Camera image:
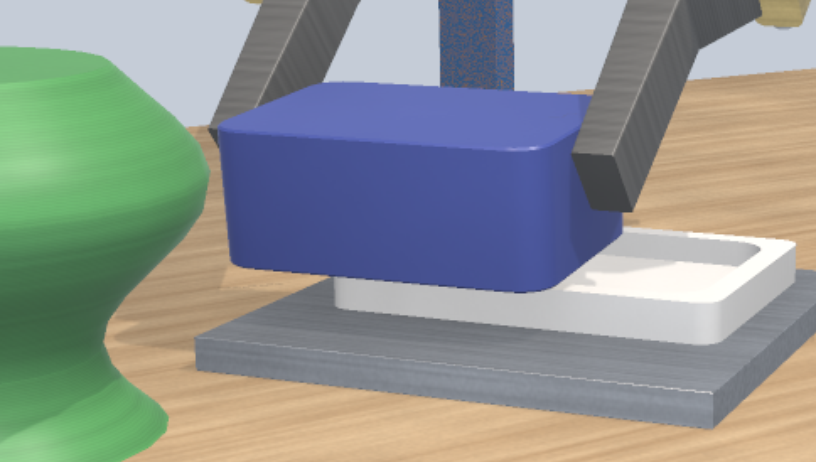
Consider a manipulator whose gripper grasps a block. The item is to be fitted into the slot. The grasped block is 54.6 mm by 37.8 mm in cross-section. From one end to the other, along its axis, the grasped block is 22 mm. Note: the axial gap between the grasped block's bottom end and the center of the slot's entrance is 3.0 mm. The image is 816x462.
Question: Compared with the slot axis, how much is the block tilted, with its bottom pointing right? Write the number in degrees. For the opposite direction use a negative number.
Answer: 2

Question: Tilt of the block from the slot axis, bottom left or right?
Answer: Right

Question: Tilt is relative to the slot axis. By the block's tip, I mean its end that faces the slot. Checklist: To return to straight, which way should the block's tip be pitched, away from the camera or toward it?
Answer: The tip should be pitched 4° toward the camera.

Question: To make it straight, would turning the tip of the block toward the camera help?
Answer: Yes

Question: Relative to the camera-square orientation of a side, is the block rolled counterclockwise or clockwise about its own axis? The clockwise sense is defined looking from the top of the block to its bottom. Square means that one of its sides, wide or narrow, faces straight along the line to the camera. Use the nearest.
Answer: Clockwise

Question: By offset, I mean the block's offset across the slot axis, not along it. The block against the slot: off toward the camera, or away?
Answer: toward the camera

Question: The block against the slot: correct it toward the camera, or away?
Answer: away

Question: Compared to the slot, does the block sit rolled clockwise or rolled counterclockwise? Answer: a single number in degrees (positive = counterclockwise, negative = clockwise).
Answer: 0

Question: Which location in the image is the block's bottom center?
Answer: (430, 247)

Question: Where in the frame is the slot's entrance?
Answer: (571, 254)

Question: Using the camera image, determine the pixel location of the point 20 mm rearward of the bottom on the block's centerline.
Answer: (422, 123)

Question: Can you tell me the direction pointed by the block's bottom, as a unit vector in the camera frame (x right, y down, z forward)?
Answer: [0.02, 0.94, 0.35]

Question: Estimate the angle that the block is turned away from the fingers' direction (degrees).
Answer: 54 degrees

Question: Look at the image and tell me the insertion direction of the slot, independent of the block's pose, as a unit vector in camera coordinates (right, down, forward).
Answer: [-0.01, 0.96, 0.28]

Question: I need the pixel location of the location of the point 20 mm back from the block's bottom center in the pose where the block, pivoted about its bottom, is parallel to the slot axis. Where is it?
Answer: (427, 121)

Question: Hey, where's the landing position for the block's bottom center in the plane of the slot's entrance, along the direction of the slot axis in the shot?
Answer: (430, 265)

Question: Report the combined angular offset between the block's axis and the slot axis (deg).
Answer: 4 degrees
